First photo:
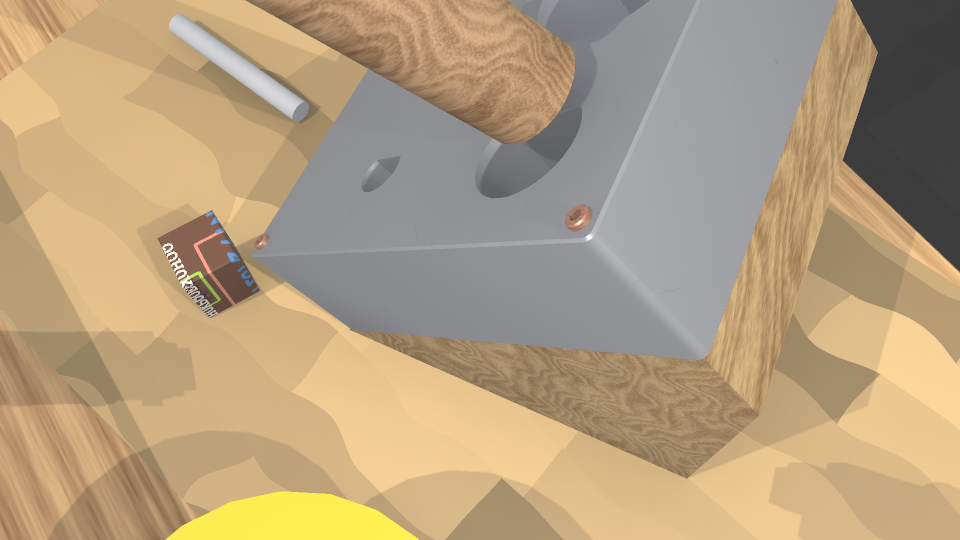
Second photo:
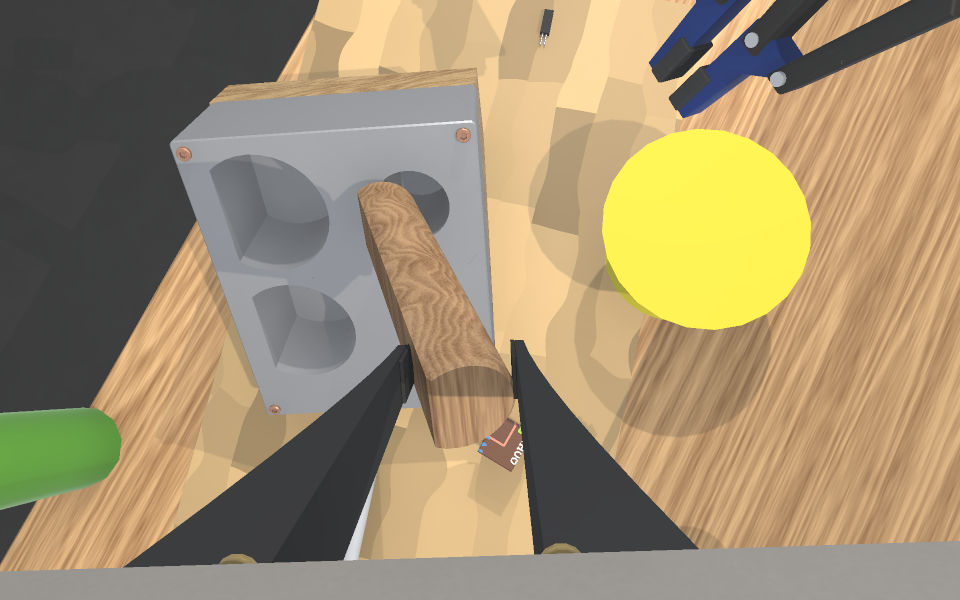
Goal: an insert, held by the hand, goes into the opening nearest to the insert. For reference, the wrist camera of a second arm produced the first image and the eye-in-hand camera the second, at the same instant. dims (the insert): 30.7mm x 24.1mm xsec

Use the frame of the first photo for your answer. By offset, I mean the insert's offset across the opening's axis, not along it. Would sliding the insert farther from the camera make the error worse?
Yes
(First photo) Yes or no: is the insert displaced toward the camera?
No
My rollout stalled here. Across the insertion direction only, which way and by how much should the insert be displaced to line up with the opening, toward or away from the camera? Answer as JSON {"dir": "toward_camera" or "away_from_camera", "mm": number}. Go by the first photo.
{"dir": "toward_camera", "mm": 7}
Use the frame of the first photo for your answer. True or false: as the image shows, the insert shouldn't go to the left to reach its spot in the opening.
False
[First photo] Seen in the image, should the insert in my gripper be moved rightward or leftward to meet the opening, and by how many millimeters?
Leftward, 10 mm
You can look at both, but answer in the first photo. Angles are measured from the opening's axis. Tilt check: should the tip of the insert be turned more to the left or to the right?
left
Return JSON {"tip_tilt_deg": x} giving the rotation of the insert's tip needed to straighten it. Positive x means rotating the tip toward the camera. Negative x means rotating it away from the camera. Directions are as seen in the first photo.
{"tip_tilt_deg": 12}
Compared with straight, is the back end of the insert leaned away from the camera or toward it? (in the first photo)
Toward the camera
